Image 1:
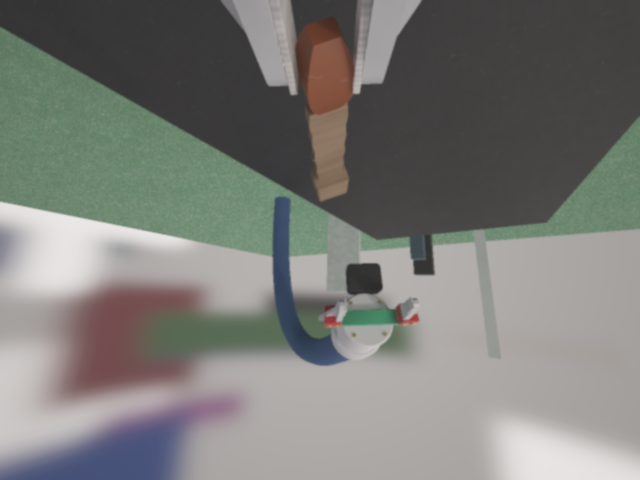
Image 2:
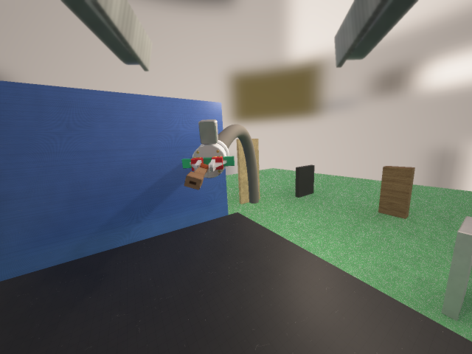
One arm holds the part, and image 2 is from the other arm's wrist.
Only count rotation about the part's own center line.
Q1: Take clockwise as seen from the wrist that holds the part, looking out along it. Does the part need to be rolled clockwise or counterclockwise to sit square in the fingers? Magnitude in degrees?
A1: Clockwise, 20 degrees
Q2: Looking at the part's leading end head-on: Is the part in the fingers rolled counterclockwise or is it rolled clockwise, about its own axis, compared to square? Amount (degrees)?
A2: Clockwise, 20 degrees
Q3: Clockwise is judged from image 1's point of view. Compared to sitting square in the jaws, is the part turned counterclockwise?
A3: Yes
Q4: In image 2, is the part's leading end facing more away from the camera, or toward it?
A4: Toward
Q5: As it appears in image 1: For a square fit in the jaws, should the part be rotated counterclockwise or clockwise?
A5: Clockwise
